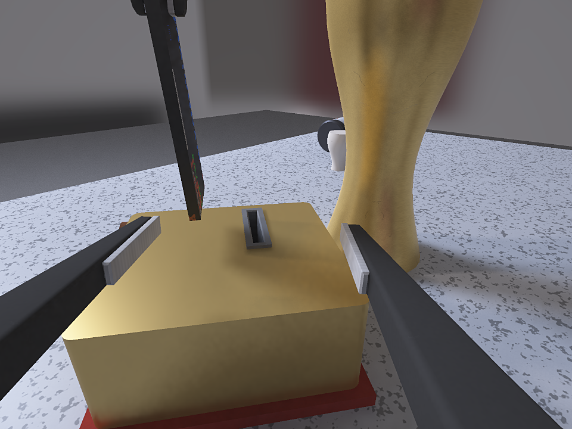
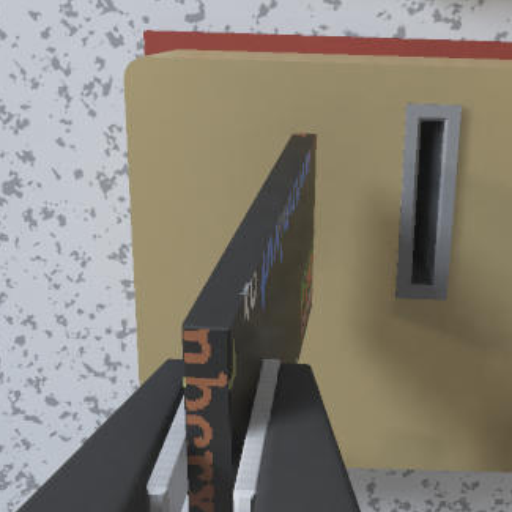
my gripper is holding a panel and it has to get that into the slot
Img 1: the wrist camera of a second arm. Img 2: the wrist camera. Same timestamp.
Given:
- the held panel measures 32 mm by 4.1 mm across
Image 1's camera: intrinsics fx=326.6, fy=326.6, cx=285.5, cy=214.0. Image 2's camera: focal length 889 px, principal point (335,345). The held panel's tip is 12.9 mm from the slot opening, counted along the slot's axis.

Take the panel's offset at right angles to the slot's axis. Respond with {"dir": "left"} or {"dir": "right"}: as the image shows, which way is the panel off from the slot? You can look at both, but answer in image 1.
{"dir": "left"}
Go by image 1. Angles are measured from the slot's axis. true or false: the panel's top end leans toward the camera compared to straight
true
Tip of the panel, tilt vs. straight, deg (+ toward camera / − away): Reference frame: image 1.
-3°
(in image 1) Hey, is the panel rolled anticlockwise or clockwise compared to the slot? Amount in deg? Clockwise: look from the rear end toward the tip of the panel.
0 degrees
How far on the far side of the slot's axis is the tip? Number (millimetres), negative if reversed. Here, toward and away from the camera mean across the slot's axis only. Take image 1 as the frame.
-0.7
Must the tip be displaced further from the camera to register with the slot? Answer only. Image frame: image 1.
Yes
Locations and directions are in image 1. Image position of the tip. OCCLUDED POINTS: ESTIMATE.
(198,202)
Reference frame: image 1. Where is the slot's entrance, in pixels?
(255,224)
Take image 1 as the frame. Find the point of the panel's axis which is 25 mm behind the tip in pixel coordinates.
(187,144)
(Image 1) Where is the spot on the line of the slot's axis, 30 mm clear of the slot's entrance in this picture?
(252,159)
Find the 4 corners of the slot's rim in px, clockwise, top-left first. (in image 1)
(247,210), (256,210), (264,241), (253,242)
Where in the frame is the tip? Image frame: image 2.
(303,222)
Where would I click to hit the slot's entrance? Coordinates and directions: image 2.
(427,205)
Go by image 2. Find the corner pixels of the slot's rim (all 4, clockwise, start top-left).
(421,120), (445,121), (433,285), (411,285)
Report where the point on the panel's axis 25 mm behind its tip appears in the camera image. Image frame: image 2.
(287,266)
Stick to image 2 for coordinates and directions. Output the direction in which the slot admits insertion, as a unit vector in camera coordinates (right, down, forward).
[0.01, -0.35, 0.94]
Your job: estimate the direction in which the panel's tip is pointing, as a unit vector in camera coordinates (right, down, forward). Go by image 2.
[0.06, -0.40, 0.91]
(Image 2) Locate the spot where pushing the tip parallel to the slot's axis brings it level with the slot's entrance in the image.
(305,207)
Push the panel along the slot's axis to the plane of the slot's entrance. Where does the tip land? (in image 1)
(201,229)
